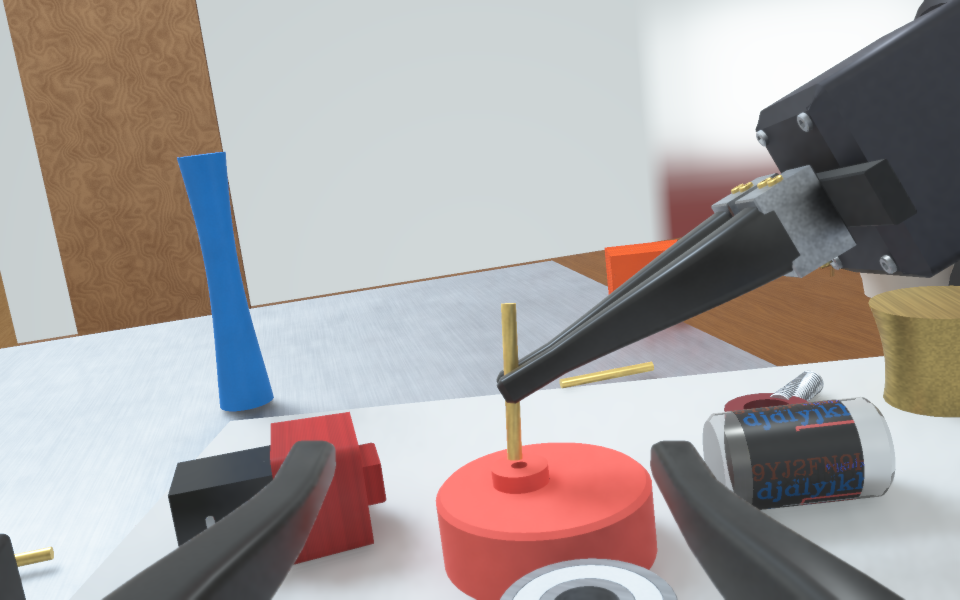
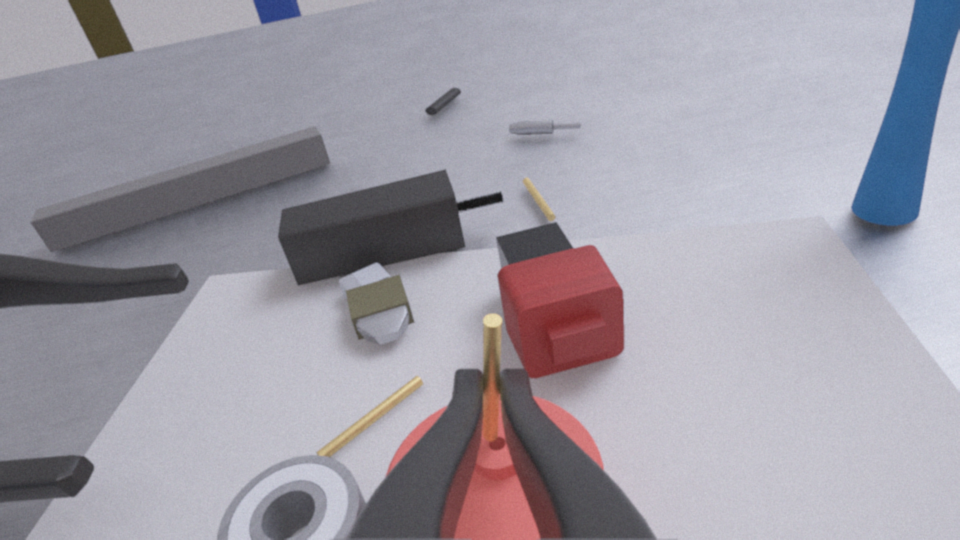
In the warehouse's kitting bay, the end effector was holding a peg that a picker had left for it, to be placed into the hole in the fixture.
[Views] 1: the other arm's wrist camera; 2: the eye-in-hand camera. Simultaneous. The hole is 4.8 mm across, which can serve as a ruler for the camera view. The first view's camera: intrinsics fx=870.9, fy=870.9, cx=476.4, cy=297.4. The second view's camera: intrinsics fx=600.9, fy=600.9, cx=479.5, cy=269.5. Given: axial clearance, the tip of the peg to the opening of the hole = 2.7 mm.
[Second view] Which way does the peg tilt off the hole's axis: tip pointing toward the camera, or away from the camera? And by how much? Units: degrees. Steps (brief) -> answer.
Tip at (490, 434)
30 mm back along its center line: (491, 361)
If it were straight, that would be at (472, 355)
The difference has a component of 8.3 px toward the camera
At about 2.85 px/mm, that's 8.3 / 2.85 = 2.9 mm
Its rear end leans asin(2.9 / 30) = 6° that way, so its tip points away from the camera
Final answer: Away, 6 degrees
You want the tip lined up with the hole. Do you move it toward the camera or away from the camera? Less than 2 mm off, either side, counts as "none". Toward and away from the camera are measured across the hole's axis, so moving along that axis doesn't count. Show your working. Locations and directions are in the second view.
The second view: tip at (490, 434), hole at (496, 443)
The first view: tip at (514, 458), hole at (519, 465)
Let g be the gap along the axis, d the offset away from the second view's camera, and s the offset to the right in the second view
s ≈ -1.2 mm
In the second view it looks 2.7 mm out along the axis: 0.63 g + 0.78 d = 2.7
In the first view it looks 1.9 mm out along the axis: 0.92 g - 0.07 d + 0.39 s = 1.9
Solving: g = 2.7 mm, d = 1.3 mm
Final answer: none
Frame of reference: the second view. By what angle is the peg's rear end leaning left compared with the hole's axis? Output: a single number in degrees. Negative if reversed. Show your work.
Tip at (490, 434)
30 mm back along its center line: (491, 361)
If it were straight, that would be at (472, 355)
The difference has a component of 17.1 px right
At about 4.1 px/mm, that's 17.1 / 4.1 = 4.2 mm
Its rear end leans asin(4.2 / 30) = 8° that way, so its tip points left
Final answer: -8
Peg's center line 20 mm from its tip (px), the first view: (512, 388)
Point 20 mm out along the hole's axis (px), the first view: (511, 398)
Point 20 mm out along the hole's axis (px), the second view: (486, 393)
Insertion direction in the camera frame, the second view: [0.15, 0.80, 0.58]
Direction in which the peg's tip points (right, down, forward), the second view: [0.00, 0.77, 0.64]
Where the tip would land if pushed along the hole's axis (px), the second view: (491, 440)
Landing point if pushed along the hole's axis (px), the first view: (516, 467)
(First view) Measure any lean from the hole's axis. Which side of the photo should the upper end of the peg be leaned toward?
The left.
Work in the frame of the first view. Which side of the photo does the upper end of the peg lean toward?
The right.
